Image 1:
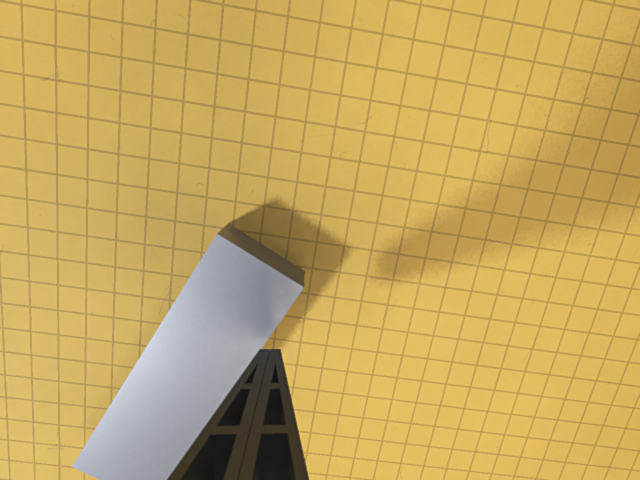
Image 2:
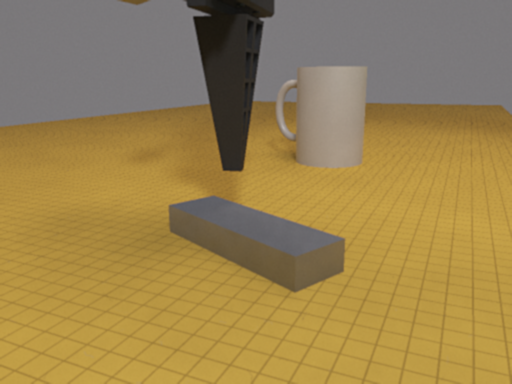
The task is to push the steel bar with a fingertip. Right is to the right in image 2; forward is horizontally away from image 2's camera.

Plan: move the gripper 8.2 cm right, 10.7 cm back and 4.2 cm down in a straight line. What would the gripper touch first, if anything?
The steel bar
